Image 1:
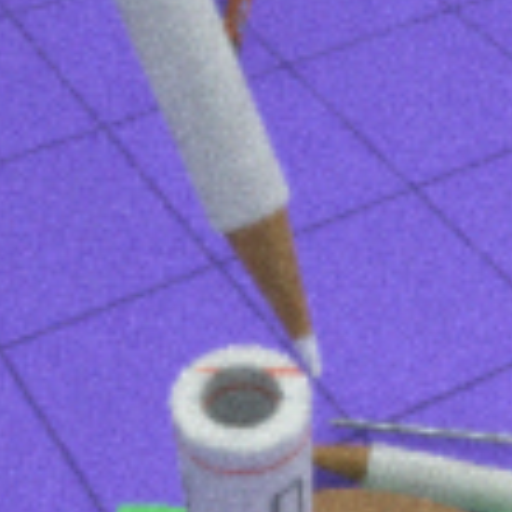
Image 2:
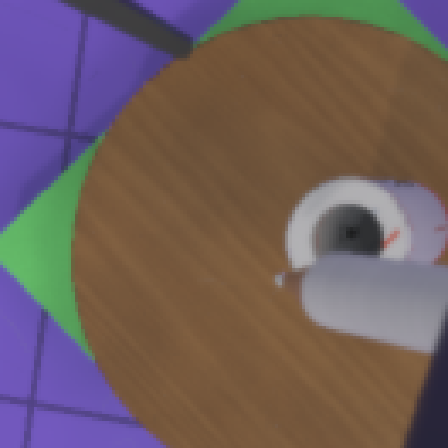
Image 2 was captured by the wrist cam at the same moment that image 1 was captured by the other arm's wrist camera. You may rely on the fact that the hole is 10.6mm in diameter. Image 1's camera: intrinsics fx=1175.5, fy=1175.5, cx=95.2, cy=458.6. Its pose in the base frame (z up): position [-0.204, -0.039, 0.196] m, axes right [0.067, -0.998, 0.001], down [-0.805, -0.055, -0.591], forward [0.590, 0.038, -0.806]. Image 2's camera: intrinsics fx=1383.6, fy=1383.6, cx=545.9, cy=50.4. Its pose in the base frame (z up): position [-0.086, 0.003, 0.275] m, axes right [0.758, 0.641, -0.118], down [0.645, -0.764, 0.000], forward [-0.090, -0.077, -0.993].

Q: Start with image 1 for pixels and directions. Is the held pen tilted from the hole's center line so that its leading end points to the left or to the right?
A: Right

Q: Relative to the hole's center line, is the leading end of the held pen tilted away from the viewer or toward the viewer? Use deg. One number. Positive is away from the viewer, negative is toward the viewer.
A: -26

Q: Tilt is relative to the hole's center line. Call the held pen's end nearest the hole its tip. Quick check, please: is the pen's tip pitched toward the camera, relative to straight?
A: Yes

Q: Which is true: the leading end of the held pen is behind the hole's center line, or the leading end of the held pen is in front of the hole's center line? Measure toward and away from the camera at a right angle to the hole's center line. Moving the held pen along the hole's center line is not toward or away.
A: In front

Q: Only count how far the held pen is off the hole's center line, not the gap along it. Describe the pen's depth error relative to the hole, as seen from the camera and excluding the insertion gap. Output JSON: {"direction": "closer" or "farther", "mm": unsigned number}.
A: {"direction": "closer", "mm": 3.1}
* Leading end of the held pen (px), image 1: [317, 374]
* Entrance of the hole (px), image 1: [240, 396]
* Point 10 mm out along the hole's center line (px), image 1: [237, 342]
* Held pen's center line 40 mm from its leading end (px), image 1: [184, 51]
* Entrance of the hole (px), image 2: [347, 240]
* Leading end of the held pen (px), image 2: [277, 278]
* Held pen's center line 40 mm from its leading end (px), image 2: [400, 302]
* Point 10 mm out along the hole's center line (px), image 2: [335, 242]
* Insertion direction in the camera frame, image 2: [0.02, 0.10, 0.99]
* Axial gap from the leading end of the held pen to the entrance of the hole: 7.3 mm
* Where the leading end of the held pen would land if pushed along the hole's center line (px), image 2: [288, 275]
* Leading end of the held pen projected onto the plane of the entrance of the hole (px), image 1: [317, 413]

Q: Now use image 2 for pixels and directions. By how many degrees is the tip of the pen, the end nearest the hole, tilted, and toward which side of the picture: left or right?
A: 32° to the left

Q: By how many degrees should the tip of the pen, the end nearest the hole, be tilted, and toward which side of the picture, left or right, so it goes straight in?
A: 32° to the right

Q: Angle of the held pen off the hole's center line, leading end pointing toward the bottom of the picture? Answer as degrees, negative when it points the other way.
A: -1
